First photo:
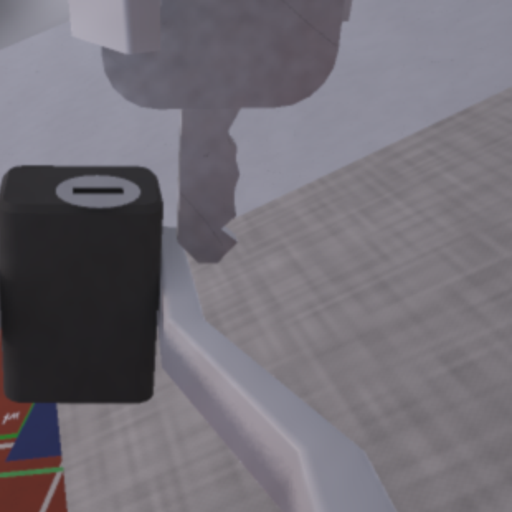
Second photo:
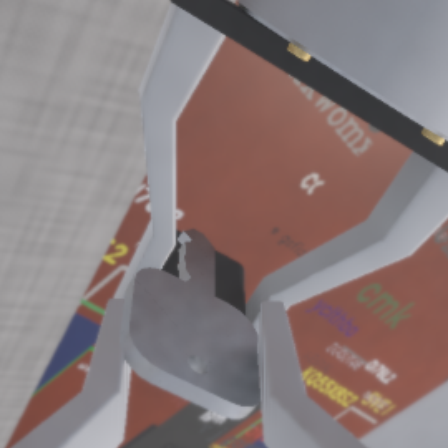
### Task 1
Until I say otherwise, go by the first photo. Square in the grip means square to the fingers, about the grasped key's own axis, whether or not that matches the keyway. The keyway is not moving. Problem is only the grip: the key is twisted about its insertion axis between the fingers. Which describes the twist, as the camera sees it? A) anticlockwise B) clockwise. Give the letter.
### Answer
B
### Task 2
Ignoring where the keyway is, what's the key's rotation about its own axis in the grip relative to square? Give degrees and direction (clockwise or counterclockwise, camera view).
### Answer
32° clockwise
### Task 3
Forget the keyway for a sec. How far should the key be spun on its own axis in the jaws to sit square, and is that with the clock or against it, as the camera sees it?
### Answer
32 degrees against the clock
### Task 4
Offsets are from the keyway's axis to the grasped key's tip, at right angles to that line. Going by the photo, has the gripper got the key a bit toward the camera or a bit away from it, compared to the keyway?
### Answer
A bit toward the camera, 28.9 mm.
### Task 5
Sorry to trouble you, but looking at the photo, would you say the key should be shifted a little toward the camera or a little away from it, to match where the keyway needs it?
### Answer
away
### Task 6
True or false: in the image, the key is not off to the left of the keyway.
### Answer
True
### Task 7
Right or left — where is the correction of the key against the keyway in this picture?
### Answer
Left
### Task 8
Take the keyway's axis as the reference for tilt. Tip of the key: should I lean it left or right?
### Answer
Left.
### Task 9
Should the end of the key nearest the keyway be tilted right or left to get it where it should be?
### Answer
left
